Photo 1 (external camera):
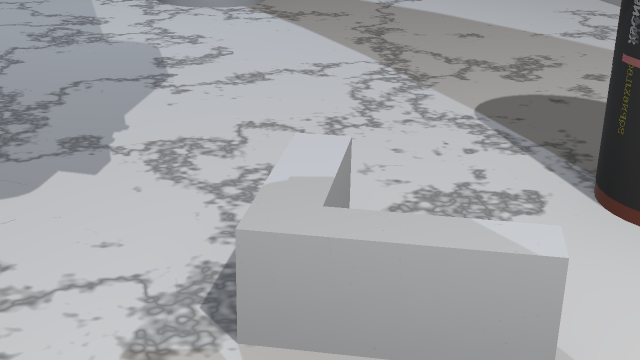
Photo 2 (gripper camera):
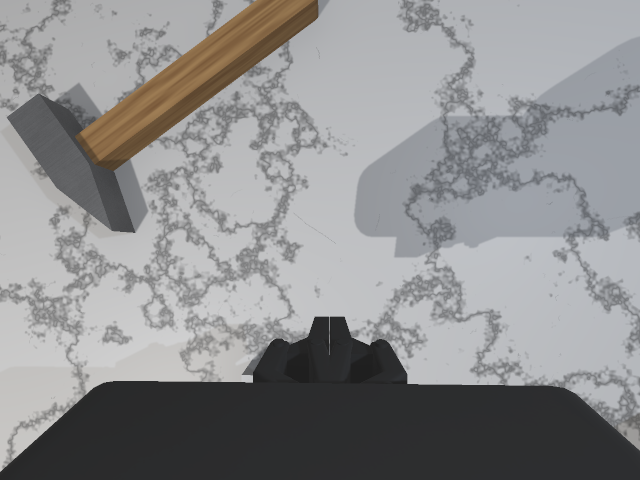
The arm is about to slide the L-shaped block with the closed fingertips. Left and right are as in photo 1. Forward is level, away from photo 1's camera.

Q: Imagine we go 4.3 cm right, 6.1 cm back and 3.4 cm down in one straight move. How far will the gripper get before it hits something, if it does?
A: All the way
